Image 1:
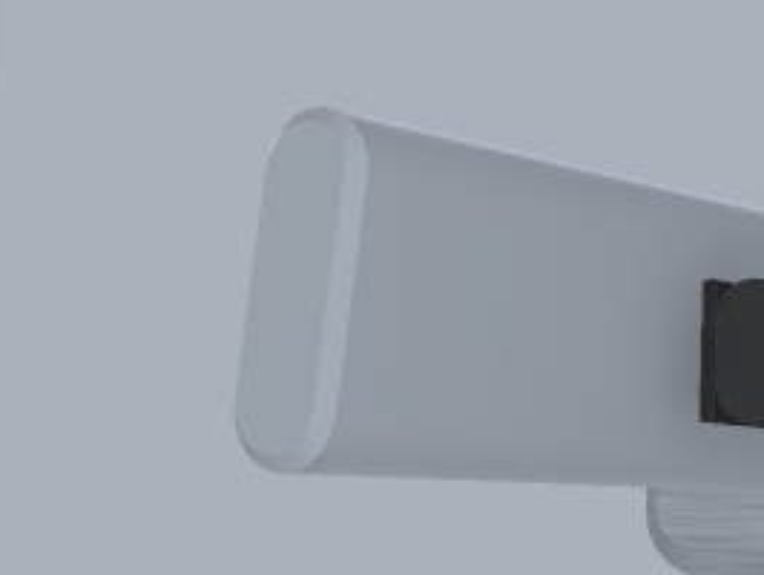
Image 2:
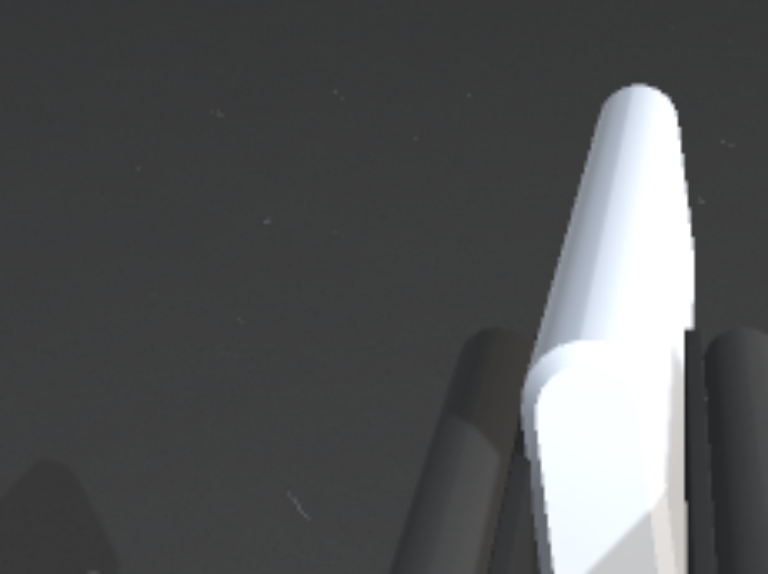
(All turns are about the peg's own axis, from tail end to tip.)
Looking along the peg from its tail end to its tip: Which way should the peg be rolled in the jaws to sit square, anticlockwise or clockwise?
clockwise

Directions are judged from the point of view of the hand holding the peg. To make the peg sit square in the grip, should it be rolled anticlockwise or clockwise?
clockwise
